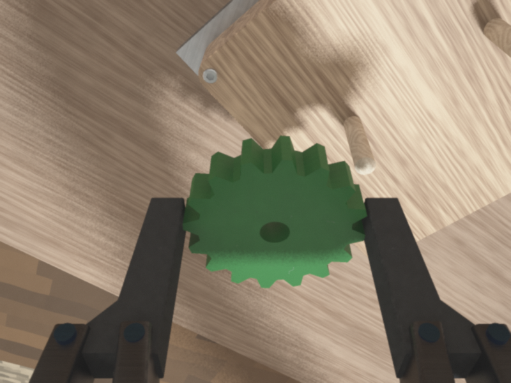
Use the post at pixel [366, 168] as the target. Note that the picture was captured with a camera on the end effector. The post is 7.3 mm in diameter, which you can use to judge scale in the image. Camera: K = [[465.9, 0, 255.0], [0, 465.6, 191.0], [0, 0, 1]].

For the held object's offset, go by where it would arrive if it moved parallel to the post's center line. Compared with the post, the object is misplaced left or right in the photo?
Left

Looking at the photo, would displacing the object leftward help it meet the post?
No

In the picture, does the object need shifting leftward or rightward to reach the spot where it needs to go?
It needs shifting rightward.

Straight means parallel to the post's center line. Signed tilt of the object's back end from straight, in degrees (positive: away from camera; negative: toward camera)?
+5.9°

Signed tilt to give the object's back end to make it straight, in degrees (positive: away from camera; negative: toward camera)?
-5.9°
